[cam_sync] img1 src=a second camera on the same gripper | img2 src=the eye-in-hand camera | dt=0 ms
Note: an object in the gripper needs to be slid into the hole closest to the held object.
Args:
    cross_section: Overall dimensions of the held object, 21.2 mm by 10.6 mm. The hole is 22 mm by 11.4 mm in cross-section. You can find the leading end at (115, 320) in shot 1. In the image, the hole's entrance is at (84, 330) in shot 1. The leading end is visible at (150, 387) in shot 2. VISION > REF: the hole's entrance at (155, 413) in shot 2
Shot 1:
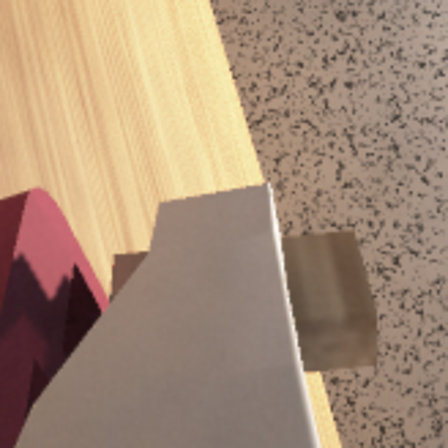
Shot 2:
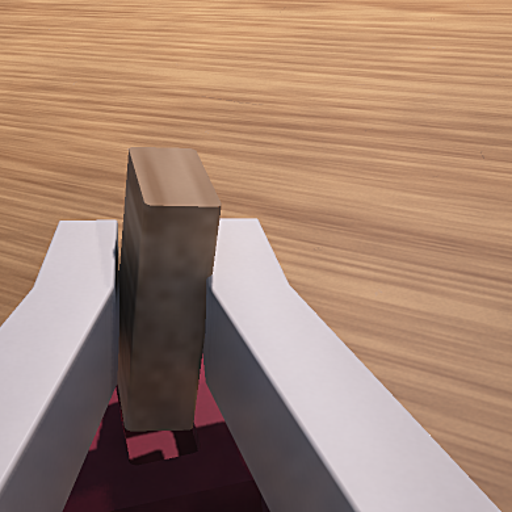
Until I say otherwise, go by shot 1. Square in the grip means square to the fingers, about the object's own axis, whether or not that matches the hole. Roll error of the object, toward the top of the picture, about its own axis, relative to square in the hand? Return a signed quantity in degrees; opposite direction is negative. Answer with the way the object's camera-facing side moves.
-7
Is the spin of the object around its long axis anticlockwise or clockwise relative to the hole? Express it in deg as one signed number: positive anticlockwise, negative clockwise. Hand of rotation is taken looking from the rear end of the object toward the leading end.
-1
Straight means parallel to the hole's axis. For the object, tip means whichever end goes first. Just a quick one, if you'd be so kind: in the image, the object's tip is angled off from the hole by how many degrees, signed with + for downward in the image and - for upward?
-11°
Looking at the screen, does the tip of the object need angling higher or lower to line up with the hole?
Lower
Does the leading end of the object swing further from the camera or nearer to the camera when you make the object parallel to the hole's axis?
Further
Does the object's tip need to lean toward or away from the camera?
It needs to lean away from the camera.
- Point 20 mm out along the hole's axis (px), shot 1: (208, 293)
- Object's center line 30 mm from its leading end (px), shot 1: (315, 300)
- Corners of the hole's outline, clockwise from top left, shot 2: (114, 380), (178, 367), (202, 451), (129, 467)
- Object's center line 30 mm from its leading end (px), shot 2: (167, 221)
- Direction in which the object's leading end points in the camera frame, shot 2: [-0.08, 0.91, 0.41]
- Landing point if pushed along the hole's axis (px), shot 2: (155, 413)
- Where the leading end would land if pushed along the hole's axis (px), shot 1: (84, 329)
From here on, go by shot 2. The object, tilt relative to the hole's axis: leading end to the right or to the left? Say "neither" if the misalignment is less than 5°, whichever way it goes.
Left
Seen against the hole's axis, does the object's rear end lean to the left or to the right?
Right
